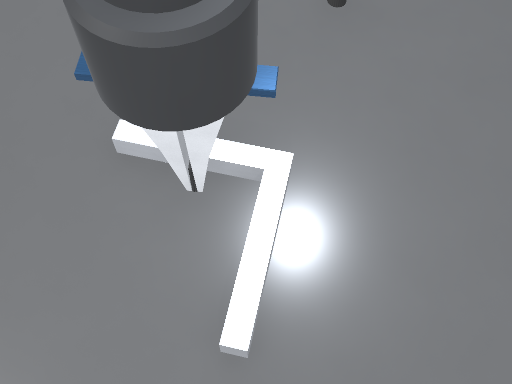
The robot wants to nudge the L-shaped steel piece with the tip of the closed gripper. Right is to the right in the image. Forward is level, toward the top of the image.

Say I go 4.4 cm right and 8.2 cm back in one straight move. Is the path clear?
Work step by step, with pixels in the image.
Path of the gripper's tip: (196, 183) to (261, 300)
Height above the table: 1.3 cm to 1.3 cm
After 5.6 cm, a finger hits the L-shaped steel piece at (241, 259).
Answer: No
